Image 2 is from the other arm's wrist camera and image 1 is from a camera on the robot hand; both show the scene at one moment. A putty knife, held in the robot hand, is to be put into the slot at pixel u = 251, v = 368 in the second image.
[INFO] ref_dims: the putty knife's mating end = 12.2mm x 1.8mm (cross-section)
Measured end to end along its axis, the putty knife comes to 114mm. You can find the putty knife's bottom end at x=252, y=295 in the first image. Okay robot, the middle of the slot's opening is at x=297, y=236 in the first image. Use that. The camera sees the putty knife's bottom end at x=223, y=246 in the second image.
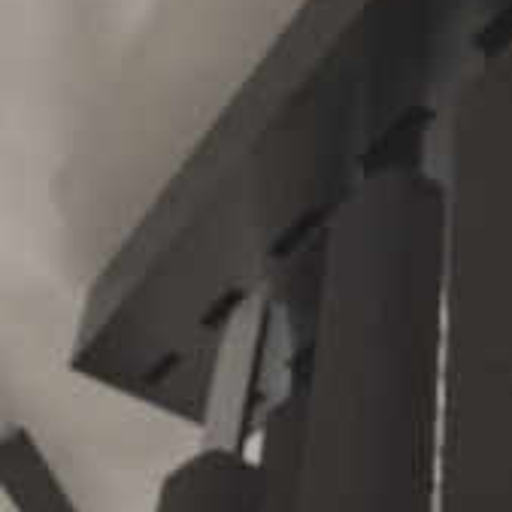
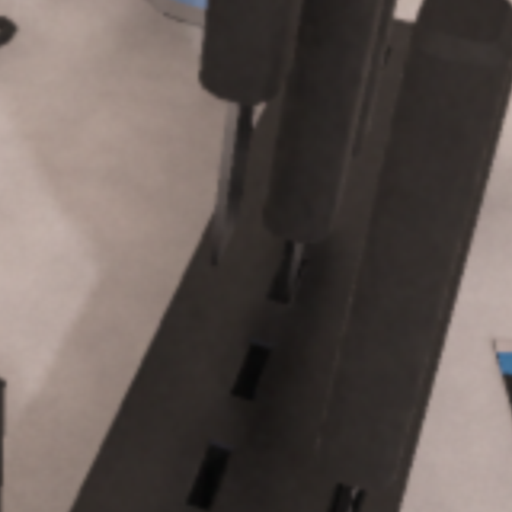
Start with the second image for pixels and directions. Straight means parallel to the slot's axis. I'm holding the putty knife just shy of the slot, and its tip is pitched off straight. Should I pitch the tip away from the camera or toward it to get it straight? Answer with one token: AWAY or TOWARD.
TOWARD
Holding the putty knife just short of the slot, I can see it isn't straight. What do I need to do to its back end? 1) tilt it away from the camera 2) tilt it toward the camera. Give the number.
1
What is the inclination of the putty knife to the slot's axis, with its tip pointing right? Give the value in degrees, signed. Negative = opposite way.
1
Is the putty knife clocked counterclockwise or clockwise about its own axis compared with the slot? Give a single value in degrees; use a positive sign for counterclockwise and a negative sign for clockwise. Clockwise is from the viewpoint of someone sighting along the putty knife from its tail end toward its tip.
-1
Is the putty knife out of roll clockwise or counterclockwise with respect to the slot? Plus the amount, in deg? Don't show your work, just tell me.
Clockwise, 1°
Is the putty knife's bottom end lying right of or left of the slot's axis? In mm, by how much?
Left, 8.3 mm
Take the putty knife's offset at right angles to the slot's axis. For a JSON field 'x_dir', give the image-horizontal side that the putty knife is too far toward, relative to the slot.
left
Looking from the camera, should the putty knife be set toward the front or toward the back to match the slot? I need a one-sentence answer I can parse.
It should be set toward the front.
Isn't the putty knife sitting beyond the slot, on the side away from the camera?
Yes
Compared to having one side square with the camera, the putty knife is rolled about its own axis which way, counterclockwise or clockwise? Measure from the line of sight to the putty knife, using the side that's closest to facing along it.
Clockwise
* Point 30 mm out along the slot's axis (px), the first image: x=279, y=365
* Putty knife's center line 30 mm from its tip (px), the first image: x=222, y=446
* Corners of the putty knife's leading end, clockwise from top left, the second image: x=229, y=227, x=234, y=228, x=216, y=266, x=211, y=264
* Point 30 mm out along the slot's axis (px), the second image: x=275, y=236
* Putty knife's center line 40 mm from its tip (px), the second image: x=248, y=50
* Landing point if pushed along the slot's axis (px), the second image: x=208, y=340
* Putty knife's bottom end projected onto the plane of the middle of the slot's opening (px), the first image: x=268, y=201
